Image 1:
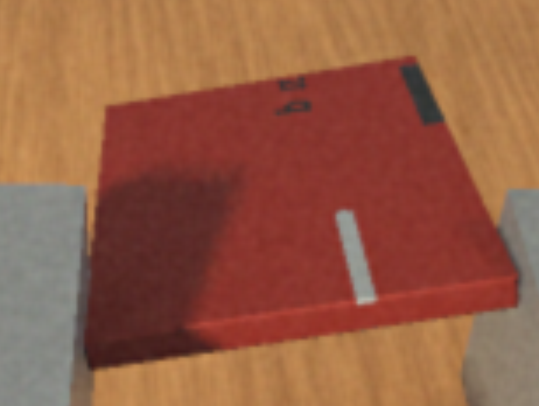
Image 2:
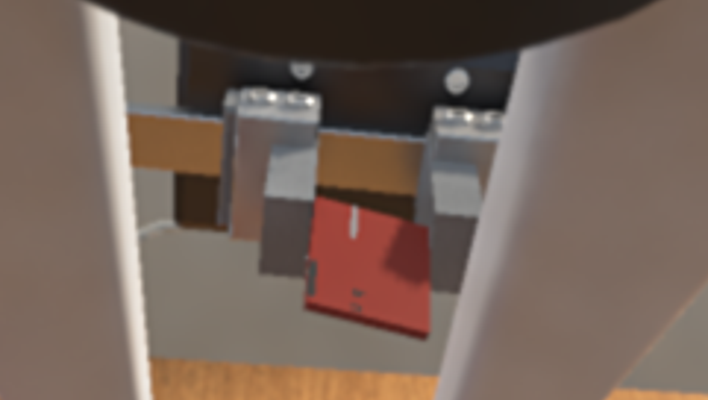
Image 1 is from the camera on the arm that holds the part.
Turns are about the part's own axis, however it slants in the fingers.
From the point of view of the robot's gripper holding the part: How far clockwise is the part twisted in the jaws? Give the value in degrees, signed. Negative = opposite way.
-11
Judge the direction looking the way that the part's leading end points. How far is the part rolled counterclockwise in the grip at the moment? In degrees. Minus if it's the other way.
11
